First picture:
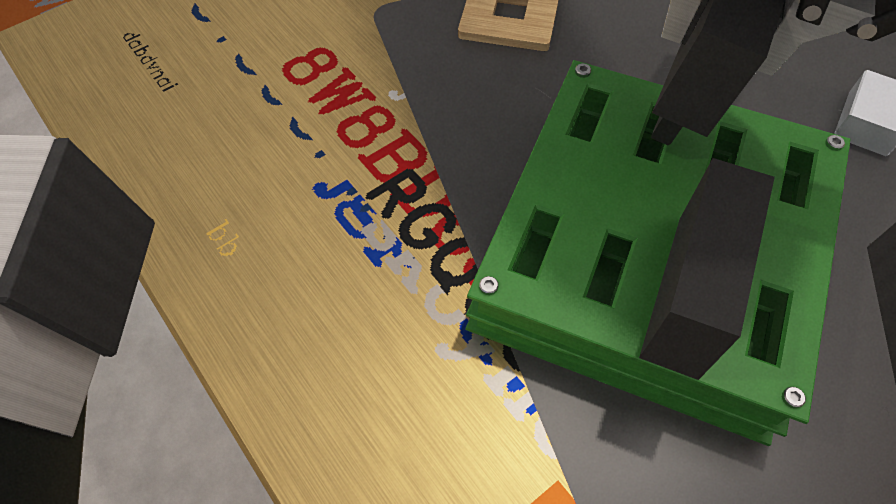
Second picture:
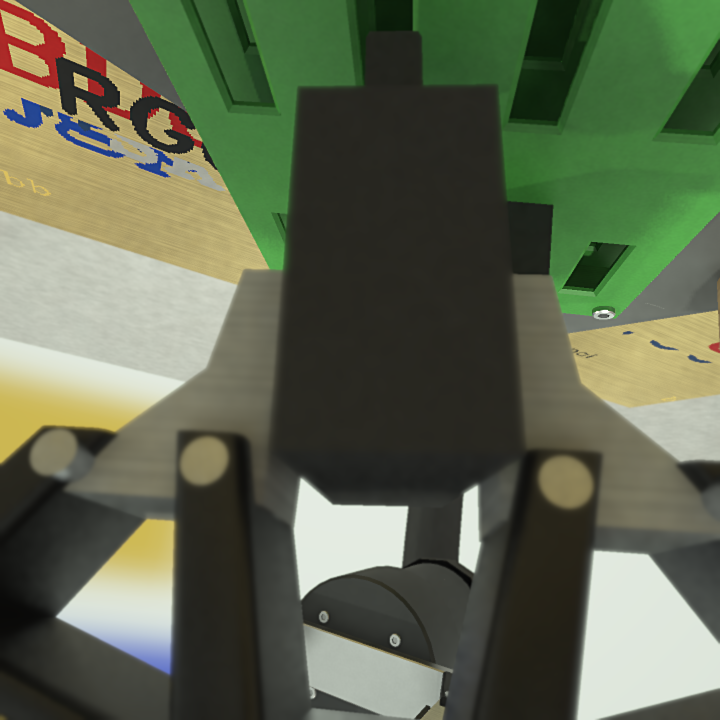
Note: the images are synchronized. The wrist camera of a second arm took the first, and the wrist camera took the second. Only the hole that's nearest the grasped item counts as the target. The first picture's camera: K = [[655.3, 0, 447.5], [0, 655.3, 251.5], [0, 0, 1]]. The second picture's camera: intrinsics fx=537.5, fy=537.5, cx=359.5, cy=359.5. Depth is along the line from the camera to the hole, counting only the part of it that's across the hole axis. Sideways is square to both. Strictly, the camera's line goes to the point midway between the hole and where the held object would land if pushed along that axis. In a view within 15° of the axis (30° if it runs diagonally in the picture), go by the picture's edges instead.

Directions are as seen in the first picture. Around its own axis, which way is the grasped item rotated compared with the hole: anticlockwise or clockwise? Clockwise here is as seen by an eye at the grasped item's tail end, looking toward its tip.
clockwise
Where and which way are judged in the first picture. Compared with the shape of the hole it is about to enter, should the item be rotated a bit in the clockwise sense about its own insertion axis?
No
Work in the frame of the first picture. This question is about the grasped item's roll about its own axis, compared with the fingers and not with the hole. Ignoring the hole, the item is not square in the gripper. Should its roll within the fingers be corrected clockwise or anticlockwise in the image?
Anticlockwise
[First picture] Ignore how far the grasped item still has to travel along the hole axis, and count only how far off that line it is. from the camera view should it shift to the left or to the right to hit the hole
to the left
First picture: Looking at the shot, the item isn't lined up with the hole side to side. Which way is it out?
Right
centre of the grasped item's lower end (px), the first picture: (667, 120)
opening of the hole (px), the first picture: (656, 131)
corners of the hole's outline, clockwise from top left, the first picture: (653, 104), (676, 110), (659, 161), (636, 154)
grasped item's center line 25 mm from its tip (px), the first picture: (699, 71)
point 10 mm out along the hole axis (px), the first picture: (663, 113)
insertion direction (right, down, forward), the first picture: [0.01, 0.50, 0.86]
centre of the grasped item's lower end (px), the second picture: (392, 96)
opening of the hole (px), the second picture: (385, 59)
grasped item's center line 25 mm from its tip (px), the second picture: (391, 236)
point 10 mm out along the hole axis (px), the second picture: (375, 109)
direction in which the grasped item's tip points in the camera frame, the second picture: [0.02, -0.94, 0.33]
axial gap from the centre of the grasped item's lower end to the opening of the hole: 0.007 m
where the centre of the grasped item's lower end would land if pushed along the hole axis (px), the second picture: (398, 59)
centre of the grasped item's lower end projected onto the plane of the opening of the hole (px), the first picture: (662, 133)
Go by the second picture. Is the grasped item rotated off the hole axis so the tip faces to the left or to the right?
left
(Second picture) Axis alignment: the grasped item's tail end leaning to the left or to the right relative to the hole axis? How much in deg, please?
right, 7°
